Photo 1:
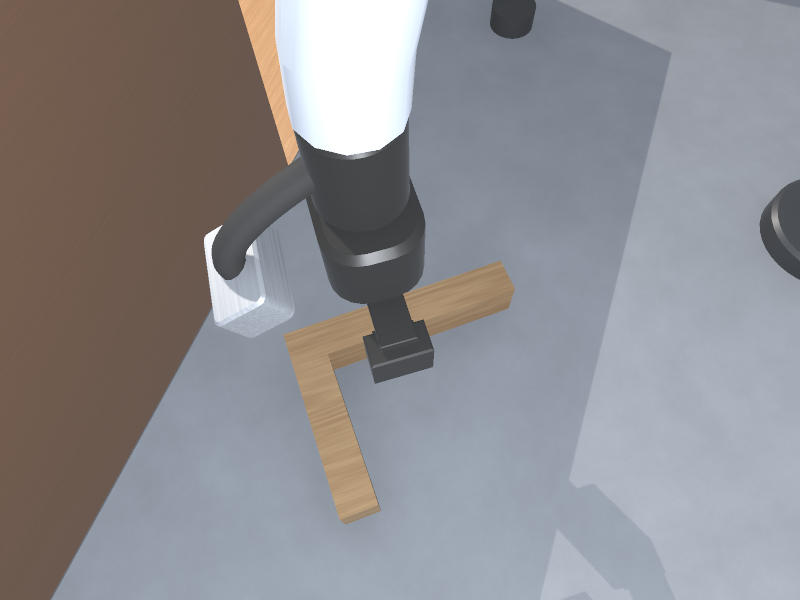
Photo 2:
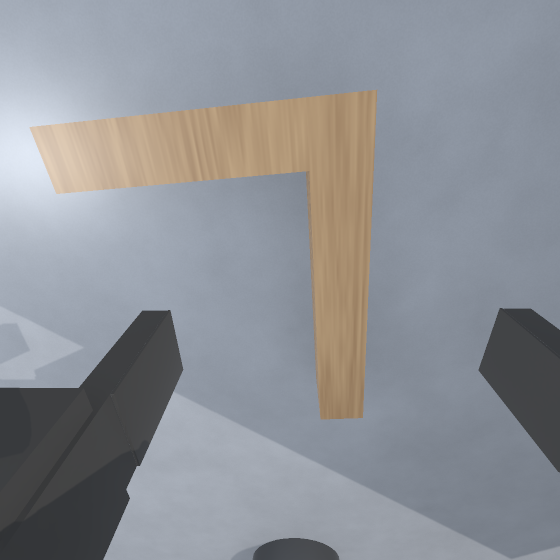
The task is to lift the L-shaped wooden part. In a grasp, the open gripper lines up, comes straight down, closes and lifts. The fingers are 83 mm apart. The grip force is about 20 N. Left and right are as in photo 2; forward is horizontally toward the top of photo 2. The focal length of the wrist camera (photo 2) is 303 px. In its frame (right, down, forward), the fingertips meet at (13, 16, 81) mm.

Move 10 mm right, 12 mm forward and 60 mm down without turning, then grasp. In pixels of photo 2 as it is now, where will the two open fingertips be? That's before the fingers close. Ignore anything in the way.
(241, 233) and (436, 230)

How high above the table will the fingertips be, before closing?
27 mm

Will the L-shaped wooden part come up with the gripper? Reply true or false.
true
